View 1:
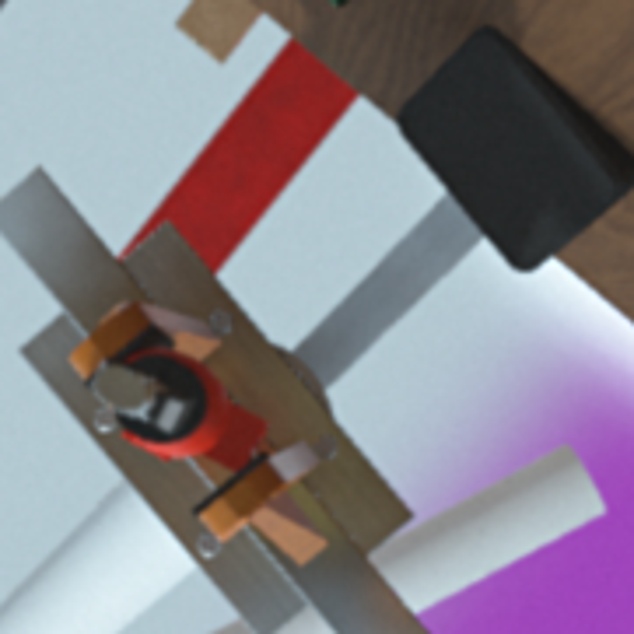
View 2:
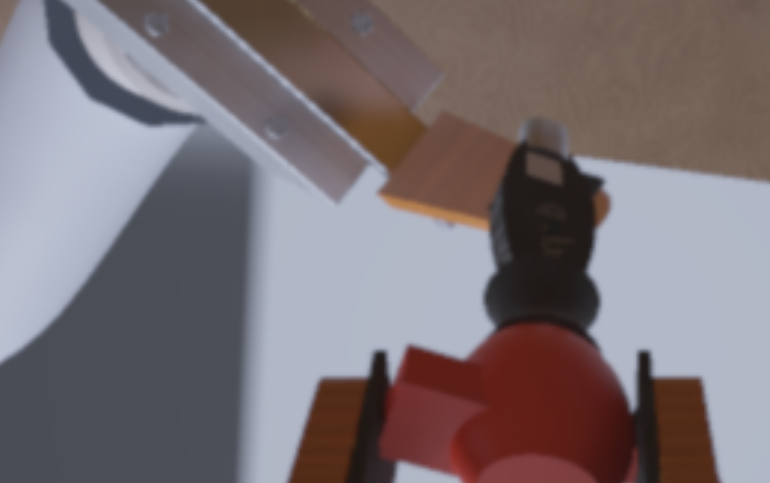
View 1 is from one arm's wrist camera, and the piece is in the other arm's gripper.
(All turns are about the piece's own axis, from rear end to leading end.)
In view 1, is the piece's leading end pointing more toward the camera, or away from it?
toward

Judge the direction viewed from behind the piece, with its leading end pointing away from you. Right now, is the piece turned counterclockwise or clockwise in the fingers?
clockwise

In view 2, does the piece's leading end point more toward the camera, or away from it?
away

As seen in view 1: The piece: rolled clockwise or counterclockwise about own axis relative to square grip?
counterclockwise

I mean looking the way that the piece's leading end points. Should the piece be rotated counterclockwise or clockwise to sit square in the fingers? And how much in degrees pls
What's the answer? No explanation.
counterclockwise, 21.2°
